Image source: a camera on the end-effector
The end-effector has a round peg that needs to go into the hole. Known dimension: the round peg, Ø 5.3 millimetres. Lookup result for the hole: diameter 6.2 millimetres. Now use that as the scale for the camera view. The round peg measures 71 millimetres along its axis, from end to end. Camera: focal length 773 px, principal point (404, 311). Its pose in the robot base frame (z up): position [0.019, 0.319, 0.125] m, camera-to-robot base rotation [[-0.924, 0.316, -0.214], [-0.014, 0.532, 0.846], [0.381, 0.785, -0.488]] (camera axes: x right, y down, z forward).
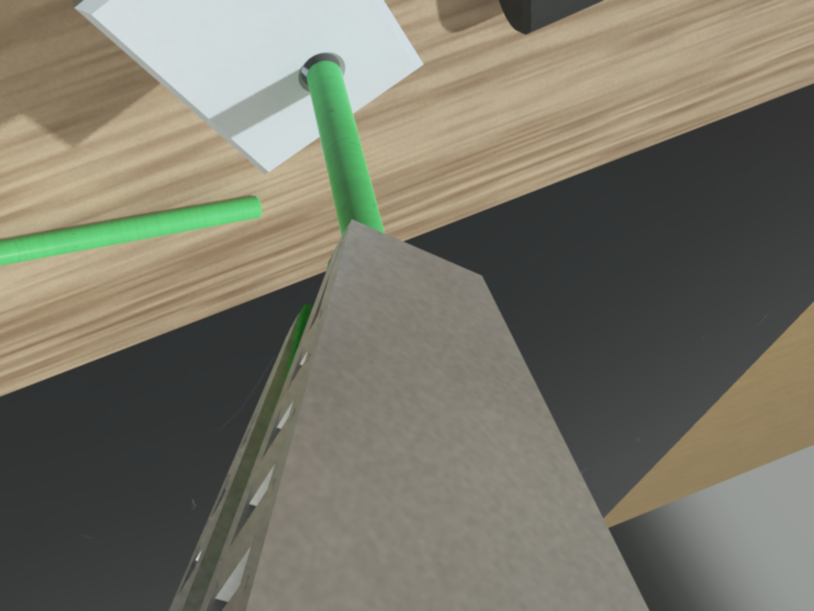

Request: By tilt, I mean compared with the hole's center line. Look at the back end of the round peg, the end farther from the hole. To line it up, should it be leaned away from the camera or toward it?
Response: Away
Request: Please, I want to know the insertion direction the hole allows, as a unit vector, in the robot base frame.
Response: [0.00, 0.00, -1.00]
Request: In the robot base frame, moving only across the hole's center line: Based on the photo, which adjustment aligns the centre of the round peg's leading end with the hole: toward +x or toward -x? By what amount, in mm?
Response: +x, 0.1 mm
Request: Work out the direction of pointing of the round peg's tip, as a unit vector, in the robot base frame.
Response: [-0.18, 0.08, -0.98]
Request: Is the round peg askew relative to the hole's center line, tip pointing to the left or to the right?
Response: right
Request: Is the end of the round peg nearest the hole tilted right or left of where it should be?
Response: right
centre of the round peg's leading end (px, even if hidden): (324, 74)
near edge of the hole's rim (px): (314, 58)
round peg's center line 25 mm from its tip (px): (352, 190)
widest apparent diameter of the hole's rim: 41 px
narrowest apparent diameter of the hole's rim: 31 px
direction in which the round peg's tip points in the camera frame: [-0.21, -0.78, 0.59]
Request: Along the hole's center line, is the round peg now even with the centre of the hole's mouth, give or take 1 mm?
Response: yes
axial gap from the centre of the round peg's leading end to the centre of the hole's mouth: 0.6 mm
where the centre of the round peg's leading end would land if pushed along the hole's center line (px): (322, 71)
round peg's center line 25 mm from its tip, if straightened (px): (386, 193)
